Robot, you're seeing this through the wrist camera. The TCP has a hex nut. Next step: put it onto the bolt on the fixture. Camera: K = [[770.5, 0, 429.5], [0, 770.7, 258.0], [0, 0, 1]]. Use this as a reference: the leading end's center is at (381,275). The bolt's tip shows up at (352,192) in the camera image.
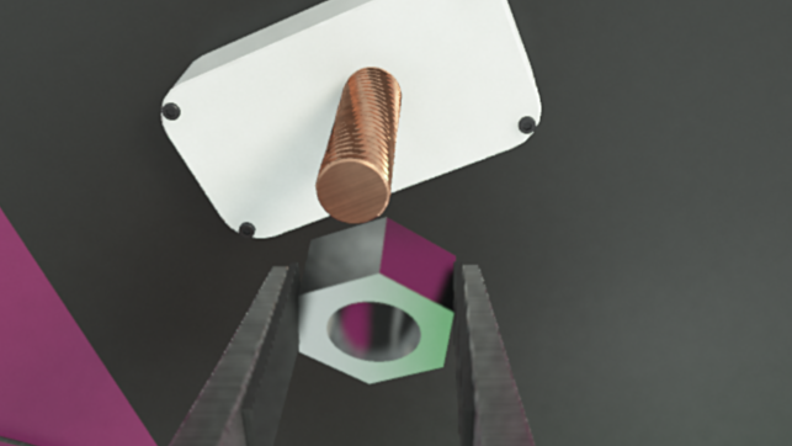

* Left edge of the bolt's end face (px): (317,187)
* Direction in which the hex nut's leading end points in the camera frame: [0.05, -0.71, 0.71]
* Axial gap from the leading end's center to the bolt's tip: 24 mm
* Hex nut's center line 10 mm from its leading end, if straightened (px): (377,308)
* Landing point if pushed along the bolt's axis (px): (389,209)
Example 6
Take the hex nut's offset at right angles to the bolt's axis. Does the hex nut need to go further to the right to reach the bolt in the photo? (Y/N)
N
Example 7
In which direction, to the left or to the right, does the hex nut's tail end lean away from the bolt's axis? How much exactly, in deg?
0.0°
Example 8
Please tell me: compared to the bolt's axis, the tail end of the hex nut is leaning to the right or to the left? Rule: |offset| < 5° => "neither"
neither
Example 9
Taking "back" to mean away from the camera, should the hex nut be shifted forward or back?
forward
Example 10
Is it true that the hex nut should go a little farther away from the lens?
No
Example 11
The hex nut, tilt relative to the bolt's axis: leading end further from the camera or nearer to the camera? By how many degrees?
Nearer, 11.9°
